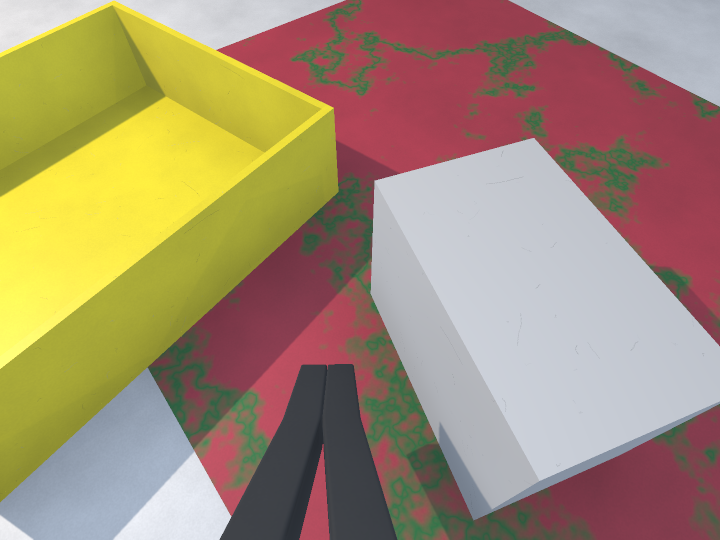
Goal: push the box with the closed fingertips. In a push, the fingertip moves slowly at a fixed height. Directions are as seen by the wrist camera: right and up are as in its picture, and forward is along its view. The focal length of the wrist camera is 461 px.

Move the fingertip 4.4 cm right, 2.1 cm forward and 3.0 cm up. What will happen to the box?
It slides, and turns clockwise by about 10° (seen from above).

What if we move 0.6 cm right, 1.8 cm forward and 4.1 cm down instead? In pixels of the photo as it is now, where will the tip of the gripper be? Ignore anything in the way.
(348, 478)

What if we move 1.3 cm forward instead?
(330, 370)

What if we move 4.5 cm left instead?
(188, 378)

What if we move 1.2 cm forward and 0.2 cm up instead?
(330, 364)
